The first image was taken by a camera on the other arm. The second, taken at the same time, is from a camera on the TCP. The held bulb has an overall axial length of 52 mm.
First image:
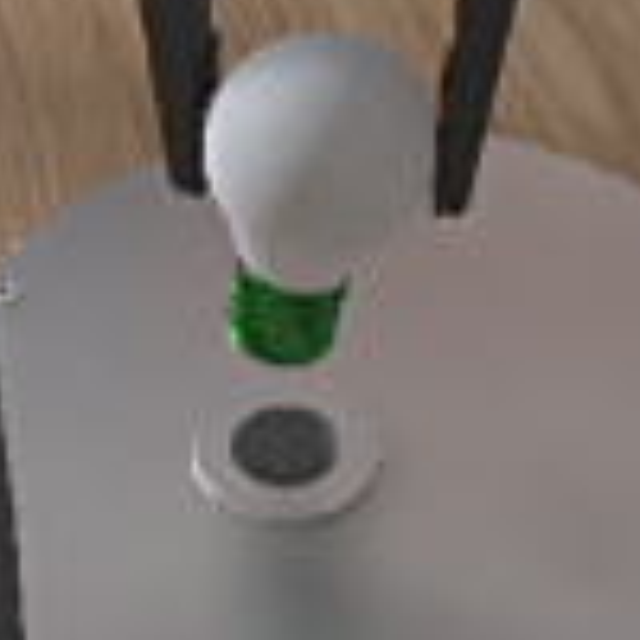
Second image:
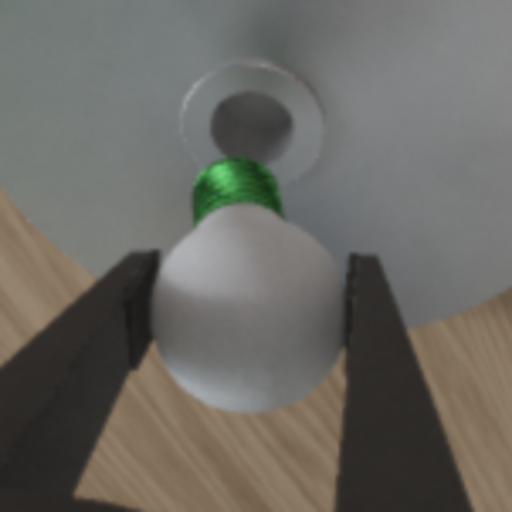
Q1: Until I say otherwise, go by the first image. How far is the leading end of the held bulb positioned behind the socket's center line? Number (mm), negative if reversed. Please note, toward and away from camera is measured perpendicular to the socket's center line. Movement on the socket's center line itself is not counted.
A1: 1
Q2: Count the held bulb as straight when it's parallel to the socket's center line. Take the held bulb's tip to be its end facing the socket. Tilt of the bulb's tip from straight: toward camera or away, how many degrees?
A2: Away, 2°
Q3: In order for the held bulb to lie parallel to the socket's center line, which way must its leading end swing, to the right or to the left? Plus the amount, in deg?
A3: right, 11°
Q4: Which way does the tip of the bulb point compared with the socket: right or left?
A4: Left
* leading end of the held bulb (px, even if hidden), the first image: (279, 331)
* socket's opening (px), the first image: (285, 445)
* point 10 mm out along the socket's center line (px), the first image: (283, 403)
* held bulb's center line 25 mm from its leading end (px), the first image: (306, 210)
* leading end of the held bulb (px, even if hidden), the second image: (235, 193)
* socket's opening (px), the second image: (252, 129)
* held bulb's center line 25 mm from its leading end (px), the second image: (244, 271)
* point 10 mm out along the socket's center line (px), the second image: (246, 153)
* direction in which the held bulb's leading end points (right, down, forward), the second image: [-0.18, -0.55, 0.81]
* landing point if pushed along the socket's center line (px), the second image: (251, 127)
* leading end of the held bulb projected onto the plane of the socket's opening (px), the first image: (285, 443)
